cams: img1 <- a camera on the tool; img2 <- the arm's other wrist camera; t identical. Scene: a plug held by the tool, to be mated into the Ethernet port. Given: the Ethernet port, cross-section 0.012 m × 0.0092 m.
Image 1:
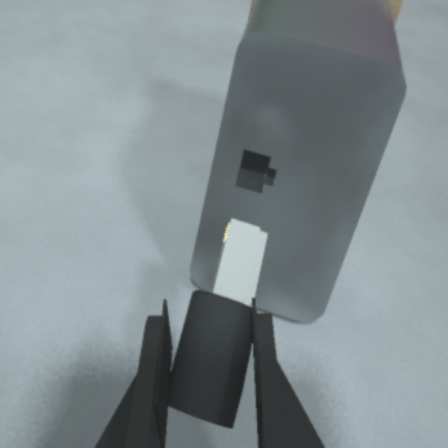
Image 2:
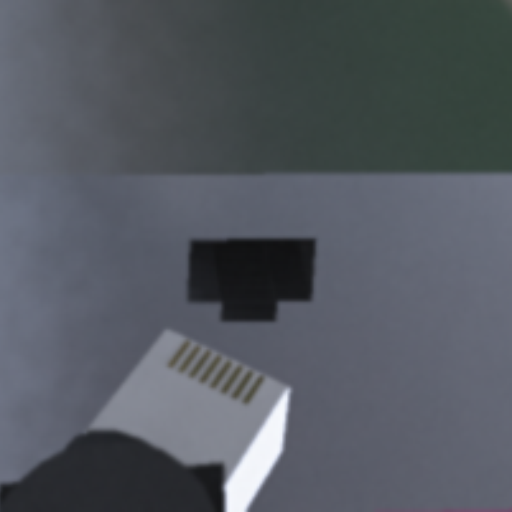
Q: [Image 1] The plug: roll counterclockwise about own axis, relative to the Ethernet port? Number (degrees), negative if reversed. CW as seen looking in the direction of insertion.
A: -3
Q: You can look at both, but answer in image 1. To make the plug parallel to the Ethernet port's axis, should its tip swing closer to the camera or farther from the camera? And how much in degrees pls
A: 32° farther
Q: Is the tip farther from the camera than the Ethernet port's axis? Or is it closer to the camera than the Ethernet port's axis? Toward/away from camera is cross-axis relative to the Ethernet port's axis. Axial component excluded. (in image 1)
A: Farther
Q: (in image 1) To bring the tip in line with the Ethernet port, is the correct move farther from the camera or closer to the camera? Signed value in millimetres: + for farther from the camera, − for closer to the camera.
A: -4.0
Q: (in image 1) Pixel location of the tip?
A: (242, 227)
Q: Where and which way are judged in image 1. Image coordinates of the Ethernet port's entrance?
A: (252, 171)
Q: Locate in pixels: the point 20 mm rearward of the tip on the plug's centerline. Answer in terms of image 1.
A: (219, 327)
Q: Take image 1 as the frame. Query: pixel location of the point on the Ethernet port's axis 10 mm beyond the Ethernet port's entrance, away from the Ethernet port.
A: (246, 200)
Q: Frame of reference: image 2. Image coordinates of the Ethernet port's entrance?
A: (251, 270)
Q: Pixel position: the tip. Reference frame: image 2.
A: (224, 387)
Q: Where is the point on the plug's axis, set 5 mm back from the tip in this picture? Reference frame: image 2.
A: (197, 425)
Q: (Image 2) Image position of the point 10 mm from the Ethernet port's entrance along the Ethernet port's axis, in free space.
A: (265, 346)
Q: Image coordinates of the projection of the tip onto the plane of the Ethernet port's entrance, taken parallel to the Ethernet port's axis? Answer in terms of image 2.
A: (208, 277)
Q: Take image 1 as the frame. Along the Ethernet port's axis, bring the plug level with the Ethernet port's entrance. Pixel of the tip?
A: (252, 184)
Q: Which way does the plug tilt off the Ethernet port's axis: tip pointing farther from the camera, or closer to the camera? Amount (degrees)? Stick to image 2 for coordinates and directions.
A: 7° farther
